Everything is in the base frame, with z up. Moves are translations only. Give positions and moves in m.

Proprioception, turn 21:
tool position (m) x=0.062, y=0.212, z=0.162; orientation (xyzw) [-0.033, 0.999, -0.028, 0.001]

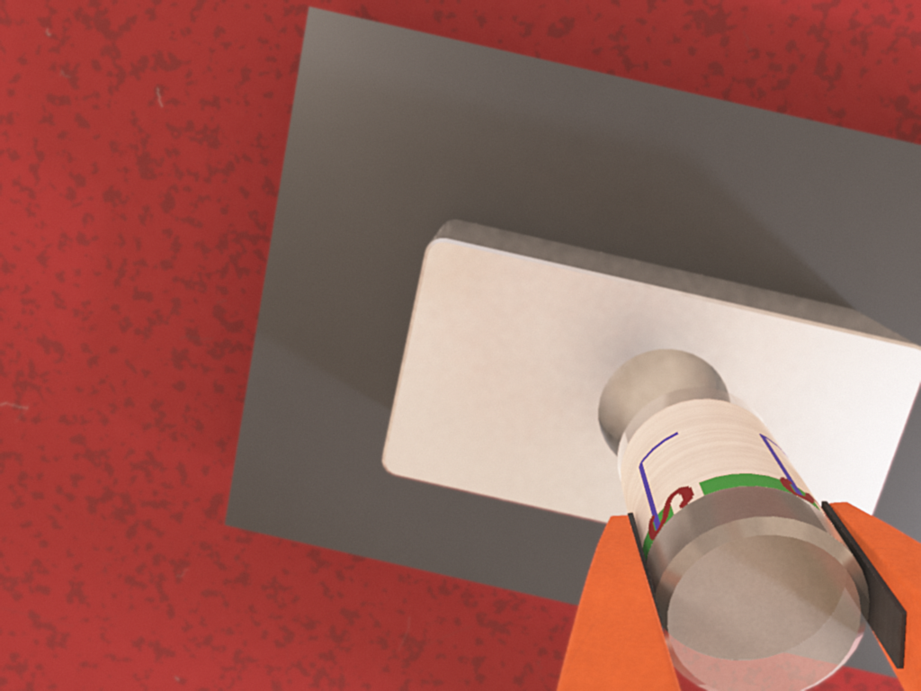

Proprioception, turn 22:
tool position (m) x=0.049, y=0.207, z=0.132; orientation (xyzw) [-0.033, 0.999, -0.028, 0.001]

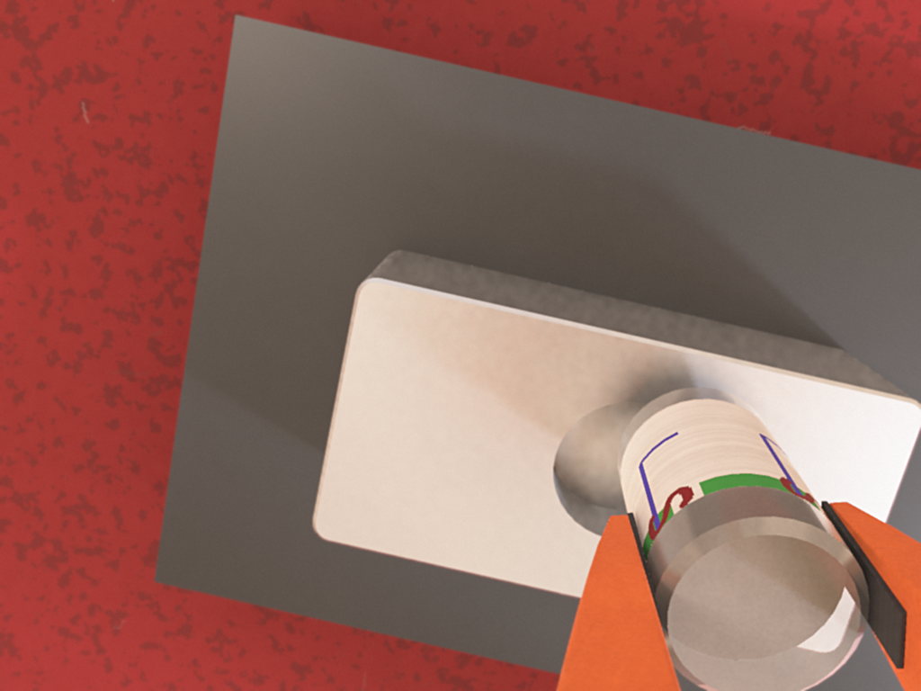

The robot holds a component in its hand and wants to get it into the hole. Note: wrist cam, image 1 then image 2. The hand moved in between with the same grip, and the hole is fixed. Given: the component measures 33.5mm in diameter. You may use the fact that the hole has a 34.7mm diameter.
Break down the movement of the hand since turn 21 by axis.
x=-0.013, y=-0.005, z=-0.030
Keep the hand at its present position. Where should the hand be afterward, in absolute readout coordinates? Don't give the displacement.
x=0.049, y=0.207, z=0.132
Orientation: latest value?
[-0.033, 0.999, -0.028, 0.001]
